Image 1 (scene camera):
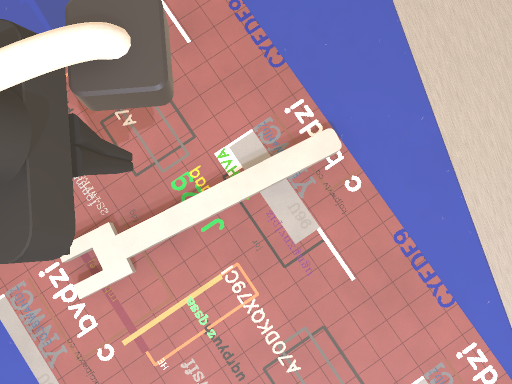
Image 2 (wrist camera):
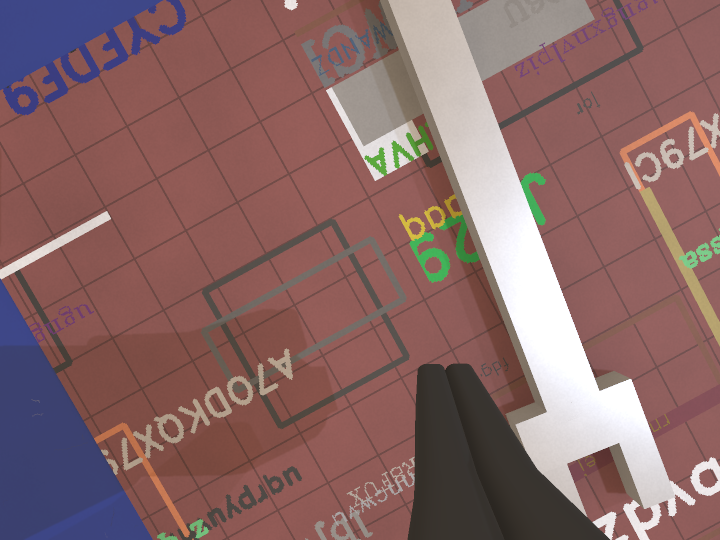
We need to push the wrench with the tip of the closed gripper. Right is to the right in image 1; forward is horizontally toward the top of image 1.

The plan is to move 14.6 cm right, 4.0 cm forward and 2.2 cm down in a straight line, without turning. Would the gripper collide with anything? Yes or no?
No
